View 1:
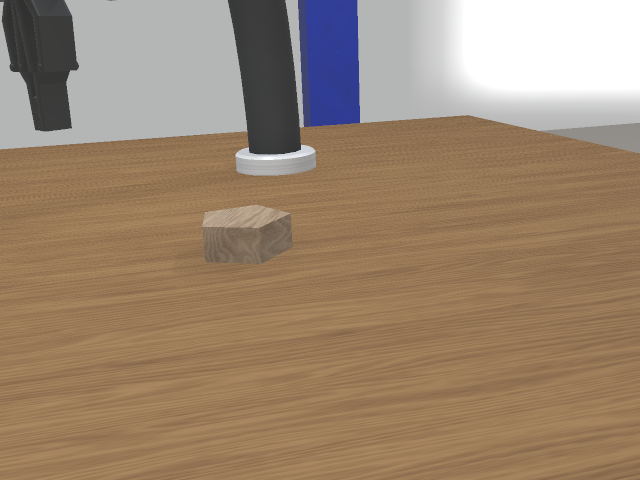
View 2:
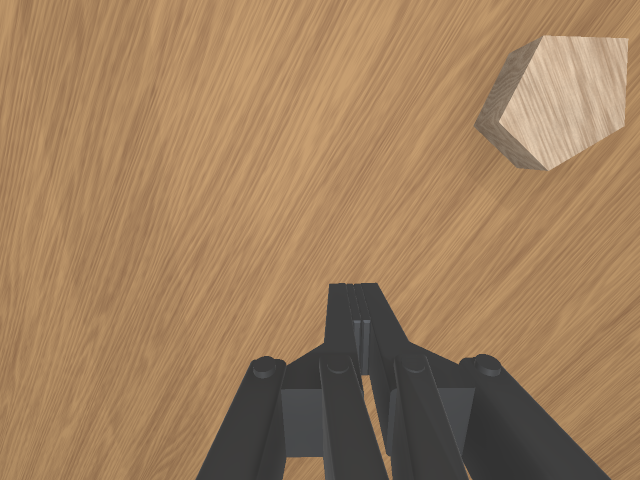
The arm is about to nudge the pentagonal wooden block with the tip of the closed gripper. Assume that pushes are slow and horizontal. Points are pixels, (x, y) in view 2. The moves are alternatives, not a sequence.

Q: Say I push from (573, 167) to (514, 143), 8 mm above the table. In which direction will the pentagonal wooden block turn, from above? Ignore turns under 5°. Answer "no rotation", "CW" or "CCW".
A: CW

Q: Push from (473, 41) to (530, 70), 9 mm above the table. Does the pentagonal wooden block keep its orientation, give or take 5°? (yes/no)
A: no

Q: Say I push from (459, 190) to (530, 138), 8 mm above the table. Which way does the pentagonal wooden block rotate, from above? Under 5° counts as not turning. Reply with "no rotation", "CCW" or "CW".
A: CCW

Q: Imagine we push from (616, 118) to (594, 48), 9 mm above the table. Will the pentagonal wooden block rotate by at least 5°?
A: Yes
